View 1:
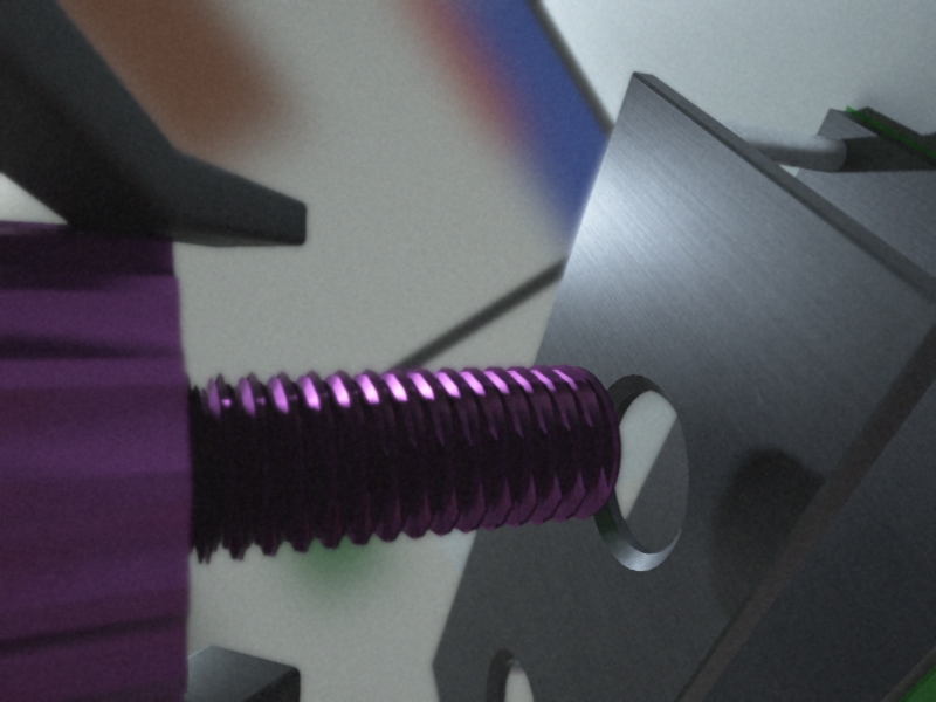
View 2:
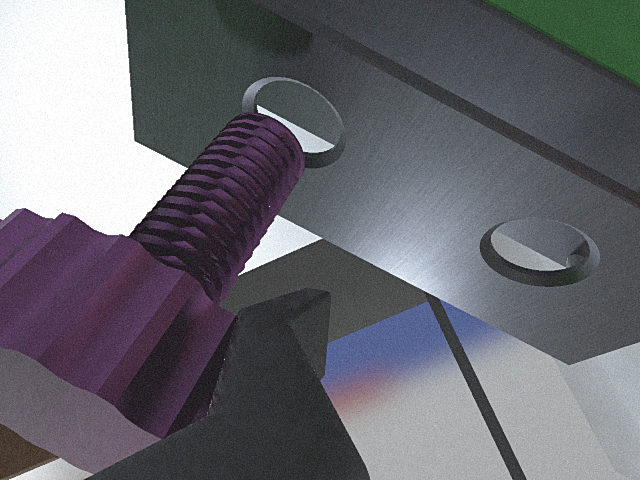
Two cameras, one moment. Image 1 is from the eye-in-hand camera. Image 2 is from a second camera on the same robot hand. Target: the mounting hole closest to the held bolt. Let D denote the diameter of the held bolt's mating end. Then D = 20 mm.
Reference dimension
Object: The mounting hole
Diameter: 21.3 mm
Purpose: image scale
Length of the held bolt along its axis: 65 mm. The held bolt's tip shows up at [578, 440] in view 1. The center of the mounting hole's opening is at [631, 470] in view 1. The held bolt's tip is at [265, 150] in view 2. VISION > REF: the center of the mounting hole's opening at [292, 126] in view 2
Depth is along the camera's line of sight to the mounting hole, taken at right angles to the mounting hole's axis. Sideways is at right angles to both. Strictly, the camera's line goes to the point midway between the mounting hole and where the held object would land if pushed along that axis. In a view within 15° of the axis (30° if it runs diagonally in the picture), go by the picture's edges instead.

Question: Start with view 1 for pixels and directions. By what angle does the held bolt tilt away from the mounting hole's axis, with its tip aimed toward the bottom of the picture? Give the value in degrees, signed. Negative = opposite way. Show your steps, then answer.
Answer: Tip at [578, 440]
50 mm back along its center line: [159, 471]
If it were straight, that would be at [160, 434]
The difference has a component of 36.8 px toward the bottom of the picture
At about 9.74 px/mm, that's 36.8 / 9.74 = 3.8 mm
Its tail end leans asin(3.8 / 50) = 4° that way, so its tip points toward the top of the picture
Final answer: -4
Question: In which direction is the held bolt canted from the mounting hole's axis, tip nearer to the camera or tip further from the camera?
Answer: further
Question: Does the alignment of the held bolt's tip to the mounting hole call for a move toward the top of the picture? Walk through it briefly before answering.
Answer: Tip at [578, 440], mounting hole at [631, 470]
Gap along the axis ≈ 7.6 mm
Pushed straight in, it lands at [630, 441]
Its miss has a component of 29.6 px toward the top of the picture
Scale that way ≈ 7.66 px/mm
Offset = 29.6 / 7.66 = 3.9 mm
Final answer: no
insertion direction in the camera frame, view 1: [0.95, 0.05, 0.31]
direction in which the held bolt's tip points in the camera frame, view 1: [0.90, -0.01, 0.43]
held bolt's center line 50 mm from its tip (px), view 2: [128, 332]
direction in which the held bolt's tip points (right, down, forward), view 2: [0.35, -0.68, 0.65]
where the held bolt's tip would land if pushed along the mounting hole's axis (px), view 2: [279, 128]
